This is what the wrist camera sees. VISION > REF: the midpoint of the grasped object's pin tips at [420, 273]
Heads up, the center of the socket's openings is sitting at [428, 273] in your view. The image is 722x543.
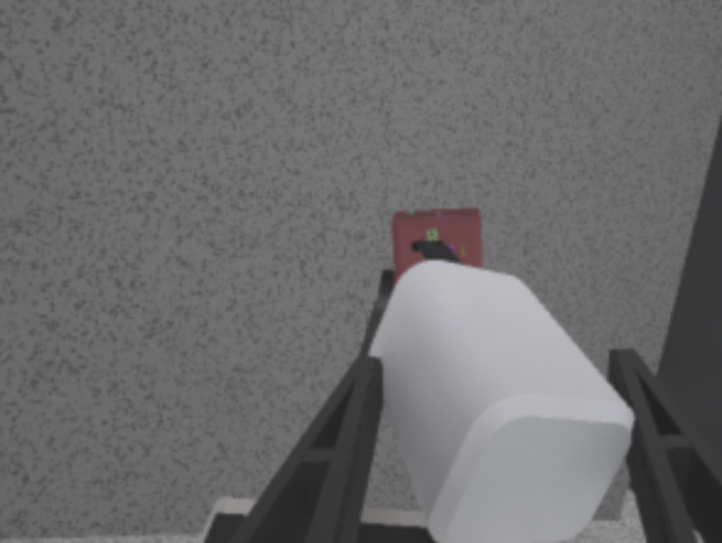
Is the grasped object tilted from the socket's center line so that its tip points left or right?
left
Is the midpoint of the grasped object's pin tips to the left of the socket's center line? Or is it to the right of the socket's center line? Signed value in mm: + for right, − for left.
-0.6
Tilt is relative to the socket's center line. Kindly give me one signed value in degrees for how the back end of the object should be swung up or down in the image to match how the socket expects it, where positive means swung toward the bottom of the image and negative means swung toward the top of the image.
-16.9°
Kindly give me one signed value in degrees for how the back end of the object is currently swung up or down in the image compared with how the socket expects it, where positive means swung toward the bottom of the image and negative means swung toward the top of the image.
+16.9°
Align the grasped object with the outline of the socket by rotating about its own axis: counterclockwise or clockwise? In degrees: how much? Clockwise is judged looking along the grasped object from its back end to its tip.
22.4° counterclockwise
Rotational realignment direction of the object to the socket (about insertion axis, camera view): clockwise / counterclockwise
counterclockwise
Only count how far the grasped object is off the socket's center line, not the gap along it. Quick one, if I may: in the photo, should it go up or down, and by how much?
Down, 5.6 mm
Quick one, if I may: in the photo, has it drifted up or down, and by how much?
Up, 5.6 mm
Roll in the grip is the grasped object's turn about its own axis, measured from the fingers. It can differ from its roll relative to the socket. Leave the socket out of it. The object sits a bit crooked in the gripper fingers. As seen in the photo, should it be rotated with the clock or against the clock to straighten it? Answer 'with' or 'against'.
against
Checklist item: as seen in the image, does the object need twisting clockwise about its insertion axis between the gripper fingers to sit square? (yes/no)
No
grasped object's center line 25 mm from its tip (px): [464, 348]
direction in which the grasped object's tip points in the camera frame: [-0.40, -0.38, 0.83]
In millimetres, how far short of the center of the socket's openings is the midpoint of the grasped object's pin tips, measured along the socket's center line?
Can't tell exactly when looking along the axis: roughly 22 to 38 mm. A side view would settle it.
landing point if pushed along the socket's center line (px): [425, 249]
